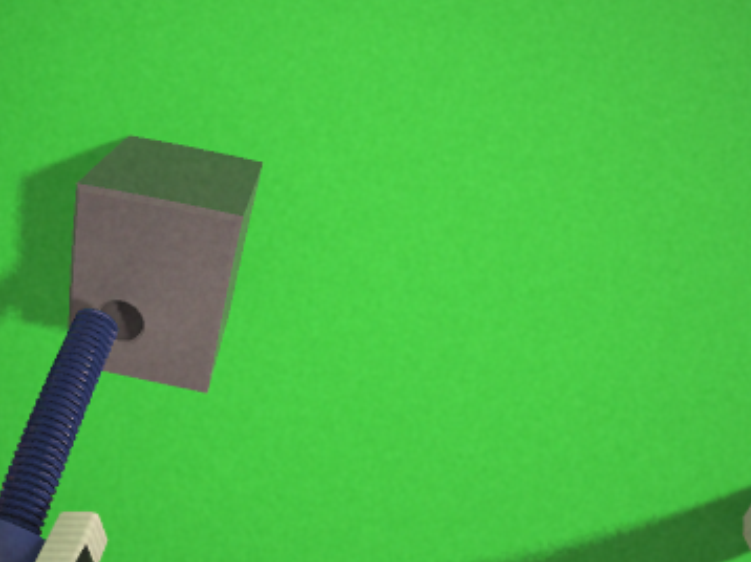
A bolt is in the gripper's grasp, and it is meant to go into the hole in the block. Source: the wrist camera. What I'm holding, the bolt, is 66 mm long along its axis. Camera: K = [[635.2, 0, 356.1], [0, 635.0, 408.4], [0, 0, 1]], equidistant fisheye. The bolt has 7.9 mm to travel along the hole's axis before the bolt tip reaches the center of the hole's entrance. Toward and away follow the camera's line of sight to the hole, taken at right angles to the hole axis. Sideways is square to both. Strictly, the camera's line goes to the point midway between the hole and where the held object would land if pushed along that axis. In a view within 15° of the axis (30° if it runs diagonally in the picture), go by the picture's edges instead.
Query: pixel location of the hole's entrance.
[119, 322]

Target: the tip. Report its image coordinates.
[97, 323]

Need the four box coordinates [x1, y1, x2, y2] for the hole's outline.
[97, 302, 142, 342]

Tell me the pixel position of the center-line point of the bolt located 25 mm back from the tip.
[60, 407]

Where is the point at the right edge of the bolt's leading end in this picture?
[117, 333]

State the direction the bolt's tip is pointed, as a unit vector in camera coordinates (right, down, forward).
[0.12, -0.83, 0.54]

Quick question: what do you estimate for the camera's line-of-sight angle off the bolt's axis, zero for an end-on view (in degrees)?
56.3

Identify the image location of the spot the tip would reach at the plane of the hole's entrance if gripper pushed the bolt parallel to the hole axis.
[106, 306]

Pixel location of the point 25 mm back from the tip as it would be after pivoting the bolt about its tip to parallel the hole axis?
[63, 384]

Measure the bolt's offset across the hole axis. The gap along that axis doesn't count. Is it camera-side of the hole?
Yes.

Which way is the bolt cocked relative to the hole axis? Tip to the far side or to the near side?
Near side

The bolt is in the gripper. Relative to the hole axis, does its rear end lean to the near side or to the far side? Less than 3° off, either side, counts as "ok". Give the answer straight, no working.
Far side
